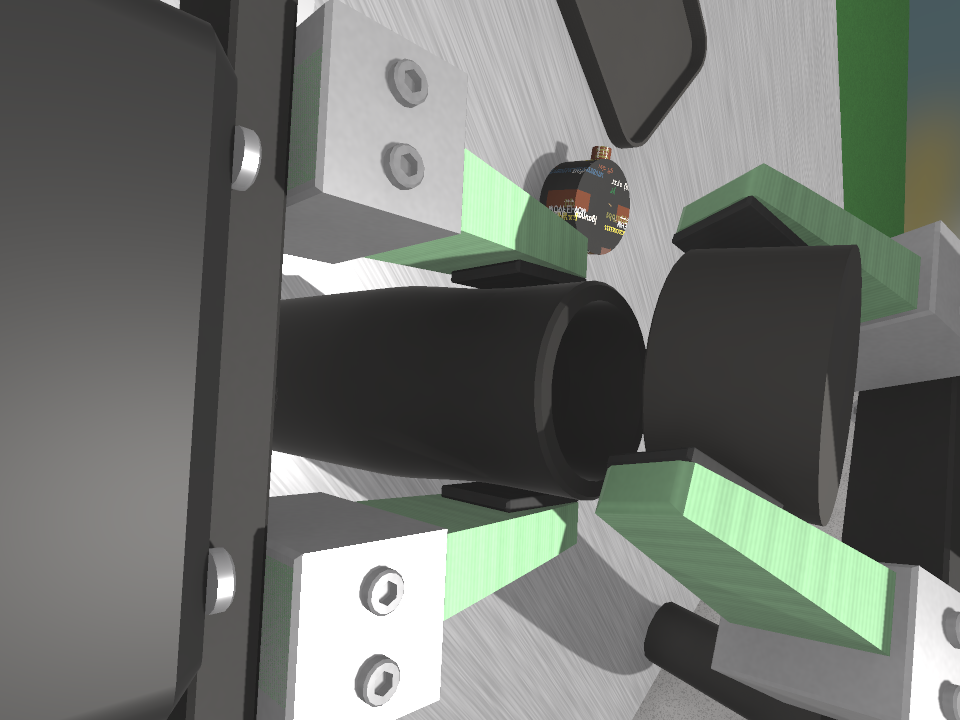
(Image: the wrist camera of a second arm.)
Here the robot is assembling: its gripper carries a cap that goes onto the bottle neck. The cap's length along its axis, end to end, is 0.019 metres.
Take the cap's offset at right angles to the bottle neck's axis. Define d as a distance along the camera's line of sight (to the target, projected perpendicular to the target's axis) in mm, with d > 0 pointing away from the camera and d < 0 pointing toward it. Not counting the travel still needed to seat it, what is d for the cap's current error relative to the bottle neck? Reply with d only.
12.4
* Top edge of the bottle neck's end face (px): [605, 285]
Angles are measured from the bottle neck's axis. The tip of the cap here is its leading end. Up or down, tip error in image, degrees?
Up 4°
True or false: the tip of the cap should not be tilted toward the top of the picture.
True
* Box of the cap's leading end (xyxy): [641, 249, 722, 491]
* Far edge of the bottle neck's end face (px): [648, 391]
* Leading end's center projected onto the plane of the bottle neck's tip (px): [644, 370]
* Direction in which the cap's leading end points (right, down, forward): [-0.79, -0.09, 0.60]
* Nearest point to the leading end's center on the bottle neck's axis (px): [648, 393]
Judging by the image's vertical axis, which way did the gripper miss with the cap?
Up
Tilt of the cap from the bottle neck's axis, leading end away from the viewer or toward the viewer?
Toward
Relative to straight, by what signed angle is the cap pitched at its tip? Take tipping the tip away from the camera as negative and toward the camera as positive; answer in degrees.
+5°
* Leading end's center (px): [687, 371]
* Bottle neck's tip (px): [602, 390]
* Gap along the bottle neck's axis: 6.5 mm
